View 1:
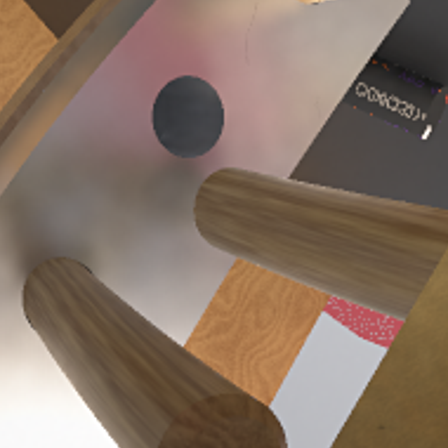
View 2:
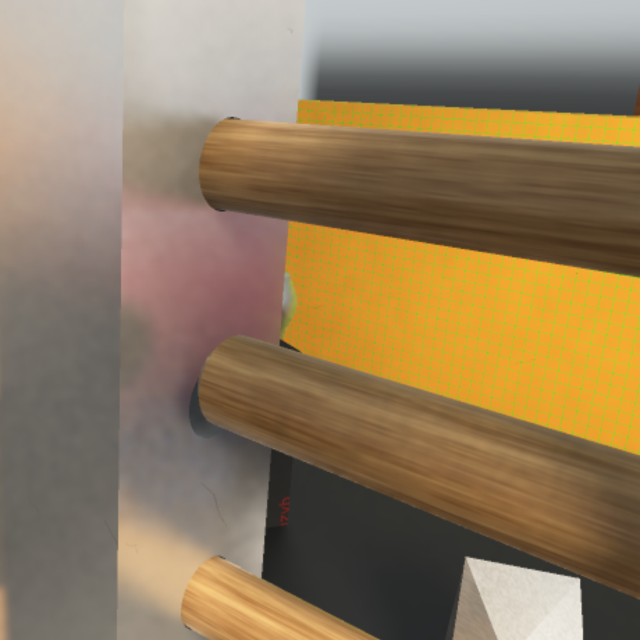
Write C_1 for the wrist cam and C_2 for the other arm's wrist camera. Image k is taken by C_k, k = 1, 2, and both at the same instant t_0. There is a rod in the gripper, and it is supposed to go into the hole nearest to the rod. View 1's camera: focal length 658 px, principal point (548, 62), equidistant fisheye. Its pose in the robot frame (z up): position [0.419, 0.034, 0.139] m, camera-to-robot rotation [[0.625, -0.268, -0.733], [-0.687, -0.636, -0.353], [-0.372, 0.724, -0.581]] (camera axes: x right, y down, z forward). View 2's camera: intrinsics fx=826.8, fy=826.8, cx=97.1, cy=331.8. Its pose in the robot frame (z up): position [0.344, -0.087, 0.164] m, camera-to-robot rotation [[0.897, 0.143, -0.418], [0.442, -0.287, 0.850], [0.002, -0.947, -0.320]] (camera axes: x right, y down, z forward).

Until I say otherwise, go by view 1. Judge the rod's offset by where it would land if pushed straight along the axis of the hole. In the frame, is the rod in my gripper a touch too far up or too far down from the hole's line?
down

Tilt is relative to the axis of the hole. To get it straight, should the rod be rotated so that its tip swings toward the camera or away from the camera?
Away from the camera

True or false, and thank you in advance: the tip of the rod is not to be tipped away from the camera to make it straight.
False

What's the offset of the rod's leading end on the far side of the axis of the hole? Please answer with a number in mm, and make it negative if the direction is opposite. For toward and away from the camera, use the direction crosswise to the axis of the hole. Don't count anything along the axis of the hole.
5

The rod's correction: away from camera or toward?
Toward the camera.
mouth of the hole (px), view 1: (189, 117)
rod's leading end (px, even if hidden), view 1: (225, 207)
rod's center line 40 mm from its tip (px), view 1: (392, 257)
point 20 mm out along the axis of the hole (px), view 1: (242, 120)
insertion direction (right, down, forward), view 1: [-0.82, 0.04, 0.58]
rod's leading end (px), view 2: (221, 377)
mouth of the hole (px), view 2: (216, 397)
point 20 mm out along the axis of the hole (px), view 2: (324, 436)
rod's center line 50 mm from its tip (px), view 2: (602, 512)
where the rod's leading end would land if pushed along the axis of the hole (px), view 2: (173, 361)
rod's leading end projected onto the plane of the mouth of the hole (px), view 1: (203, 200)

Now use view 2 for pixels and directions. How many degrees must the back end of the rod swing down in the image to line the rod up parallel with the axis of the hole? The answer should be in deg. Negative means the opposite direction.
-1

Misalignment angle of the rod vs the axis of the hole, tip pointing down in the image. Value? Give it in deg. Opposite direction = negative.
-1
